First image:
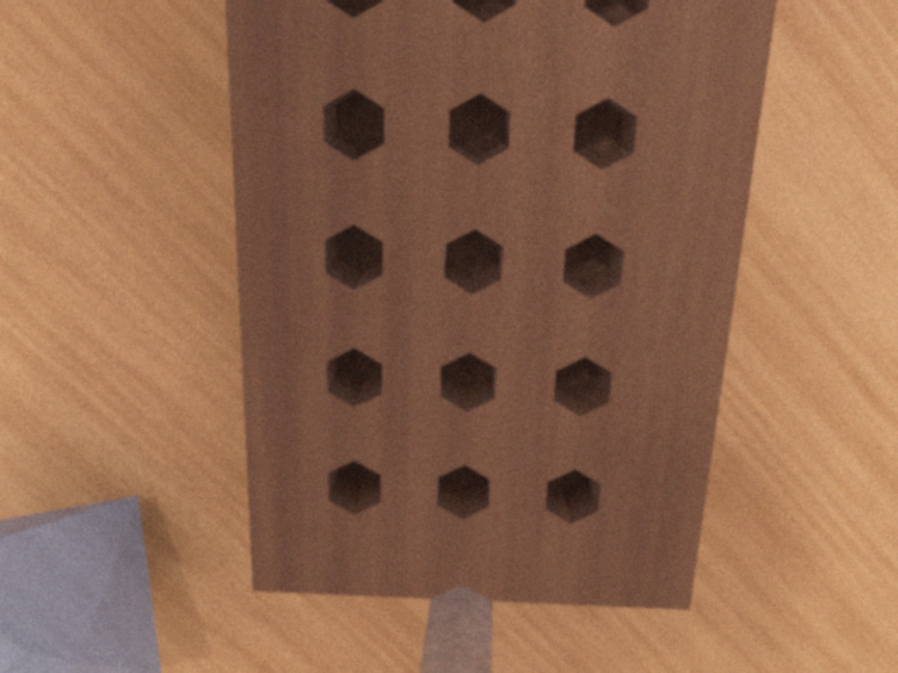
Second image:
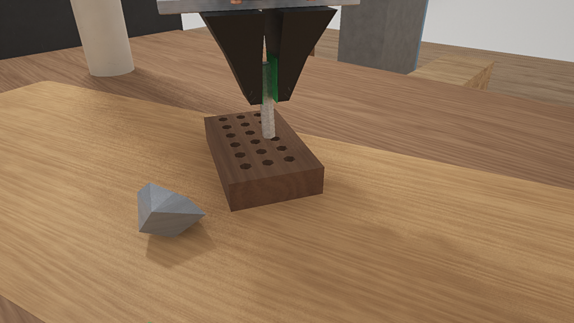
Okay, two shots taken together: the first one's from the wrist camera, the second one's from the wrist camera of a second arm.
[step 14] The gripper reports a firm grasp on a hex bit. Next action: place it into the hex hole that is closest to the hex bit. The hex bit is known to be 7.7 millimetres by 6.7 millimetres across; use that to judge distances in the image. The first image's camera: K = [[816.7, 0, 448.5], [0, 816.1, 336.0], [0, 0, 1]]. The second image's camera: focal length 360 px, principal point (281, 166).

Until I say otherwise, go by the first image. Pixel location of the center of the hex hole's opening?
(463, 492)
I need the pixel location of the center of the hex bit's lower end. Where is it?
(461, 613)
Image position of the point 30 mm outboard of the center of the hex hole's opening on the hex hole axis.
(461, 645)
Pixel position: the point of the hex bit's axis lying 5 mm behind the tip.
(458, 643)
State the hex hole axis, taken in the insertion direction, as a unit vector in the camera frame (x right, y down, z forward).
[0.02, -0.30, 0.95]
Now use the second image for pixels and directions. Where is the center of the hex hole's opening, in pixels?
(267, 162)
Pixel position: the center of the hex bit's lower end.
(268, 136)
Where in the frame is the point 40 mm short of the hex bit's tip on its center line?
(263, 68)
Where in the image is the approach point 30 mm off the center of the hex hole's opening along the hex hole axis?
(266, 117)
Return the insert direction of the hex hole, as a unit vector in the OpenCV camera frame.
[0.01, 0.86, 0.51]
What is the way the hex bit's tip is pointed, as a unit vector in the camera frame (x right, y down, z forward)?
[0.05, 0.86, 0.50]
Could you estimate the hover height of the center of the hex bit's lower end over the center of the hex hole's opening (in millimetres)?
20 mm
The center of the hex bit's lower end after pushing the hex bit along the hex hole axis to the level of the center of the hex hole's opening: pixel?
(269, 165)
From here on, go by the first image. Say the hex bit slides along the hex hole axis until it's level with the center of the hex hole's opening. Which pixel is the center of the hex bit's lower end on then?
(462, 519)
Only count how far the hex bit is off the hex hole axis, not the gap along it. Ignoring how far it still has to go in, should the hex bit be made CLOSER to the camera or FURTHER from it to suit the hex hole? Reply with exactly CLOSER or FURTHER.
CLOSER
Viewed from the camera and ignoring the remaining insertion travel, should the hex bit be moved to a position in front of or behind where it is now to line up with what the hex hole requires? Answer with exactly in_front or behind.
in_front
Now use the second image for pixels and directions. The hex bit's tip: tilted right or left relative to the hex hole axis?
Right
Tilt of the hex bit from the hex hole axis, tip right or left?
Right
